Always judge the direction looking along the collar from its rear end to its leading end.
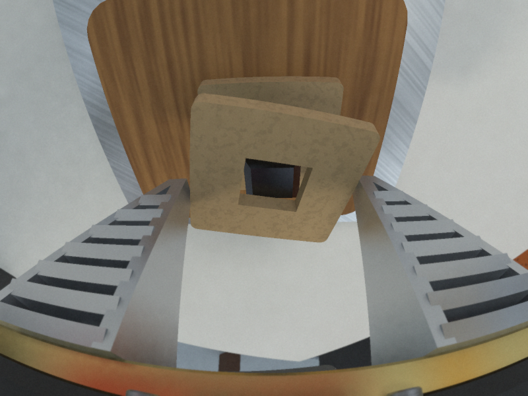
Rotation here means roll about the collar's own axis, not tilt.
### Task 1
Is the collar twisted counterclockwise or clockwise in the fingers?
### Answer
clockwise
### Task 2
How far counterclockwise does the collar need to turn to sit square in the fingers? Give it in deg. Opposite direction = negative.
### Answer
+11.8
